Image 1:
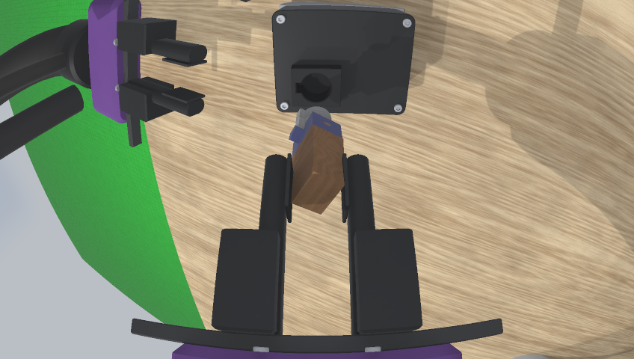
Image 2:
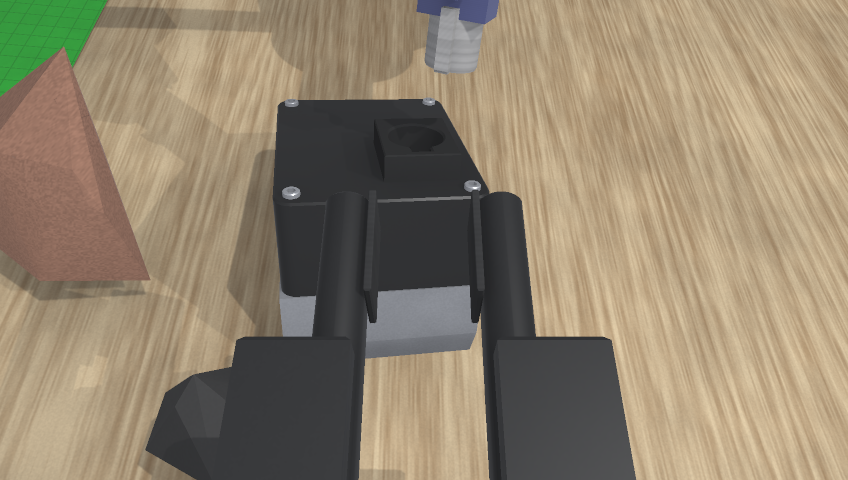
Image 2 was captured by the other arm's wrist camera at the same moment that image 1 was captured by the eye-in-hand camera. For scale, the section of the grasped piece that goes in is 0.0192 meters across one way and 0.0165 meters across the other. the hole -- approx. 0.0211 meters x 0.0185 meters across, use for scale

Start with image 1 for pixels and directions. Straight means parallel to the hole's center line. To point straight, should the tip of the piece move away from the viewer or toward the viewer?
away

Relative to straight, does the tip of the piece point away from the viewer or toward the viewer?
toward

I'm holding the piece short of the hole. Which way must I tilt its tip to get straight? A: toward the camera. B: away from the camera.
B

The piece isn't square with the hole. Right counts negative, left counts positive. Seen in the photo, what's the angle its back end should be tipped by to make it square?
2.3°

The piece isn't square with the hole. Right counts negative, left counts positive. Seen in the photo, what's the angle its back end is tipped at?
-2.3°

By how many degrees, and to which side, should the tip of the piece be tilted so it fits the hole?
2.3° to the right

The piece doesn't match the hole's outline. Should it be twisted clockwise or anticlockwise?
anticlockwise

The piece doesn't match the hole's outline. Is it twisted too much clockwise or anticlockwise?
clockwise

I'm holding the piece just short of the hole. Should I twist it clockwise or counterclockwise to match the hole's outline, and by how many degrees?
Counterclockwise, 29.0 degrees.

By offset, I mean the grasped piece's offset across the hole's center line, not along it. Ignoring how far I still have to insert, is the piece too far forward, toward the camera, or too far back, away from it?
It's too far back.

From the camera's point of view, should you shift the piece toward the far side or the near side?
The near side

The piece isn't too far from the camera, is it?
Yes, it is.

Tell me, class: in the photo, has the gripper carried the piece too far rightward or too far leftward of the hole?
It has carried it too far rightward.

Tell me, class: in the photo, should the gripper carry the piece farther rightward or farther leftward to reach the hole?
It should carry it farther leftward.
